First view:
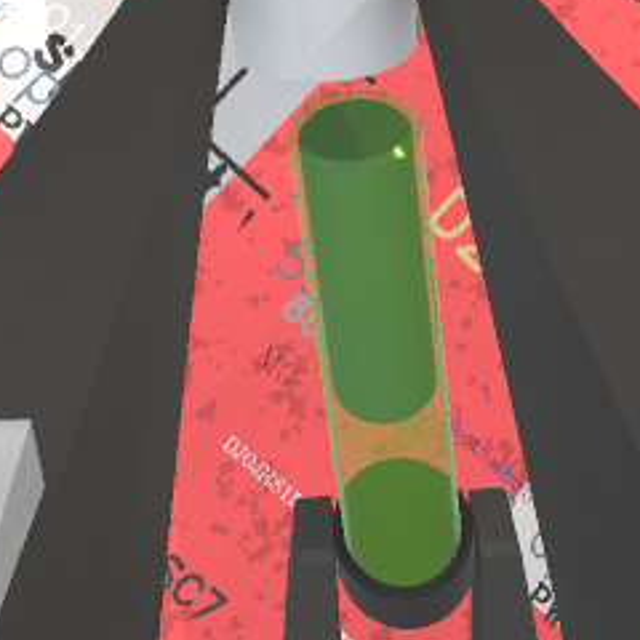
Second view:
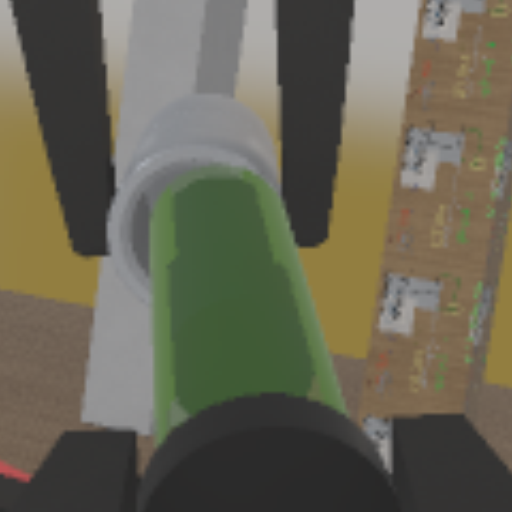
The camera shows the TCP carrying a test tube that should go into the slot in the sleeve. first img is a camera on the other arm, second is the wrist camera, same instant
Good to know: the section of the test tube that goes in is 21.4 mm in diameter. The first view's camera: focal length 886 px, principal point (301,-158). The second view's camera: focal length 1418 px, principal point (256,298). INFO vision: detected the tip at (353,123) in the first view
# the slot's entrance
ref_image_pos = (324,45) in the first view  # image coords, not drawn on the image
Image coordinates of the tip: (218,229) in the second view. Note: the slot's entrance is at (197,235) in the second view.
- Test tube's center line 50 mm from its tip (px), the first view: (383,375)
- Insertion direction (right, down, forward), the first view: [-0.06, -0.99, -0.15]
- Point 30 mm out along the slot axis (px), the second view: (191,281)
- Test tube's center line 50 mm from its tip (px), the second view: (241,365)
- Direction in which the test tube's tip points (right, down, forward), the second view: [-0.08, -0.38, 0.92]
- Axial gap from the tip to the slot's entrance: 11.8 mm
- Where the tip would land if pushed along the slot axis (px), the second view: (219,213)
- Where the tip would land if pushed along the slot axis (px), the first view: (349,52)
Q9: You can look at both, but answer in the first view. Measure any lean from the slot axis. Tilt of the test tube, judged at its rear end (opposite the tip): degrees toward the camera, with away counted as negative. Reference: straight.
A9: -7°
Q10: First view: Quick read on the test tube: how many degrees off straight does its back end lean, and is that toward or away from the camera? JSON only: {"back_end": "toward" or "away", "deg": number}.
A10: {"back_end": "away", "deg": 7}
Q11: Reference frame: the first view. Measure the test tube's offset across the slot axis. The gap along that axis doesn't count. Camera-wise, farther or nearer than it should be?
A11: Nearer
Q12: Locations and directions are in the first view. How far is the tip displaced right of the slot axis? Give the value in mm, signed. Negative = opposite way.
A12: 3.9
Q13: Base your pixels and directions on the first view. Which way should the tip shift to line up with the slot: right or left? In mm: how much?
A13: Left, 3.9 mm
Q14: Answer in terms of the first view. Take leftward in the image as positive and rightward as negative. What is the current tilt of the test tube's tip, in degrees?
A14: 3°
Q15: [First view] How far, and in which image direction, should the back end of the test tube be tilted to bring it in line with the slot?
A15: 3° to the left
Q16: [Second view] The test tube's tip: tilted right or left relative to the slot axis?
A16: Left
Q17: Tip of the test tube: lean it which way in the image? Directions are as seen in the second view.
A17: Right
